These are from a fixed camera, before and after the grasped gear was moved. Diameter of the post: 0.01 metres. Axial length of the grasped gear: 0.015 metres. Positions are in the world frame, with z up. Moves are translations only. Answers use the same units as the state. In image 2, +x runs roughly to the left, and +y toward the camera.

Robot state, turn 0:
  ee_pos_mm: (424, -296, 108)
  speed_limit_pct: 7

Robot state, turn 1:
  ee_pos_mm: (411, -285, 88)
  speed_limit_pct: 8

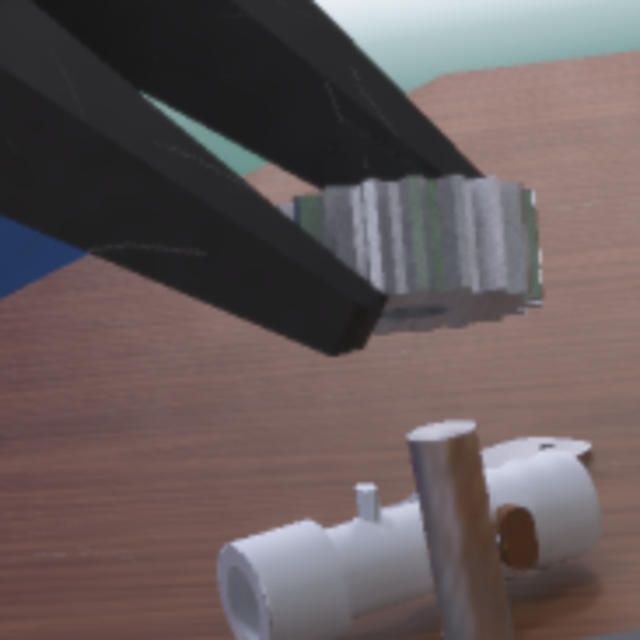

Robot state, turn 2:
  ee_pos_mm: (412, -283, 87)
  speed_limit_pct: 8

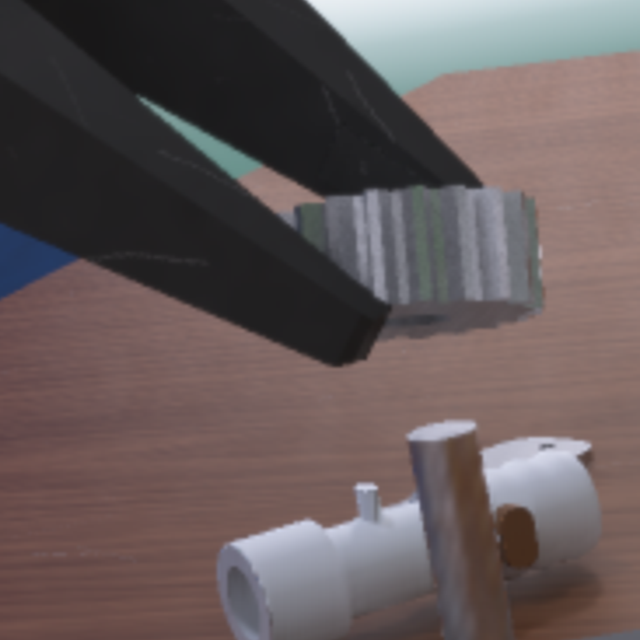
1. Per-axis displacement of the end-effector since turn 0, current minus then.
(-12, 13, -21)
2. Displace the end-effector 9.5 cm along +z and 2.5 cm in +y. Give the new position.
(412, -258, 182)
